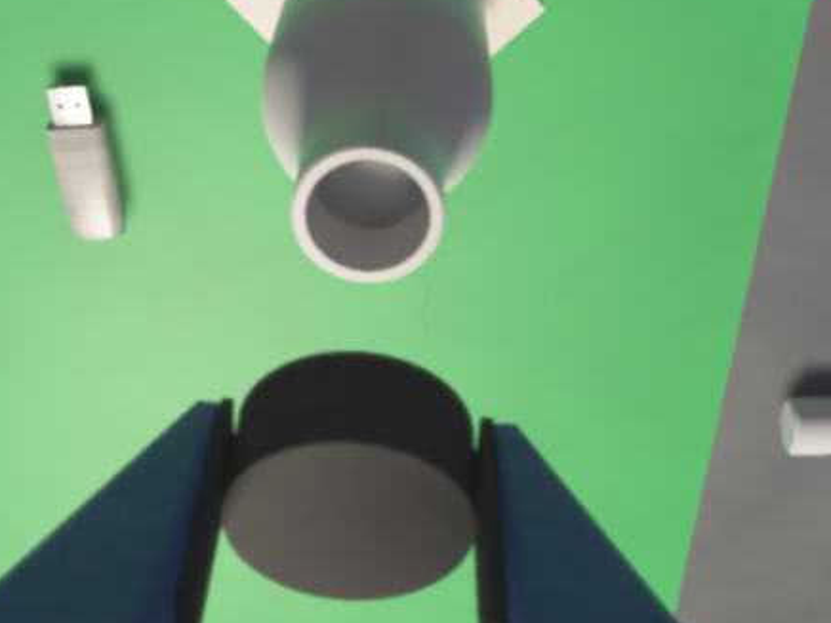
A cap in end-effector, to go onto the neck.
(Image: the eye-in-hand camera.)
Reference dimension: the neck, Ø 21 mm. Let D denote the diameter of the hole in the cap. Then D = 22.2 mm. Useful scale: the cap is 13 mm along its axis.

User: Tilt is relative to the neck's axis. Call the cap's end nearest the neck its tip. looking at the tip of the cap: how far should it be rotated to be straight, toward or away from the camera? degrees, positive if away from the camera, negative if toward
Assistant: +10°
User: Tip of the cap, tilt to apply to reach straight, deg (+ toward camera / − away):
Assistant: -10°
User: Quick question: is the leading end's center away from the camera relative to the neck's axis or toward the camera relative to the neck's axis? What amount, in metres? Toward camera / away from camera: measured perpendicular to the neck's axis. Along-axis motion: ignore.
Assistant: 0.0038 m away
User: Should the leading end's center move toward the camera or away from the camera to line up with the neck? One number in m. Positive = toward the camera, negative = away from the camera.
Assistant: 0.0038
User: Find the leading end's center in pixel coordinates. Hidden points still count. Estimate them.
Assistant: [355, 433]
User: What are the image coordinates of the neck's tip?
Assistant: [367, 217]
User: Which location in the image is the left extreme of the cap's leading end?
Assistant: [237, 424]
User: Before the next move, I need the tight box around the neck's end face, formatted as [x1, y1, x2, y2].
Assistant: [294, 149, 441, 281]
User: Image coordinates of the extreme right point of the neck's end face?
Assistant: [441, 223]
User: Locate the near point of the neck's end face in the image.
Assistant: [372, 149]
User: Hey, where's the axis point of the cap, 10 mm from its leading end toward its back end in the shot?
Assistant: [350, 505]
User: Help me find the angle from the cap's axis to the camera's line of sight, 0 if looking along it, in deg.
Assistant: 48
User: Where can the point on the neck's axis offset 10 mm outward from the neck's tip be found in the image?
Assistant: [364, 253]
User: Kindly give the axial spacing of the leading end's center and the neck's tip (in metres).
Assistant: 0.0428
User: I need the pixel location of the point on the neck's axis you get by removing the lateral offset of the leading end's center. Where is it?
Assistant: [352, 405]
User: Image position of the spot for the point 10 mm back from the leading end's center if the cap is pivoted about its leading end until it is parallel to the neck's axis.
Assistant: [351, 493]
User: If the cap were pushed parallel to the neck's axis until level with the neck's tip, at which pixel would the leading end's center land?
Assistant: [369, 242]
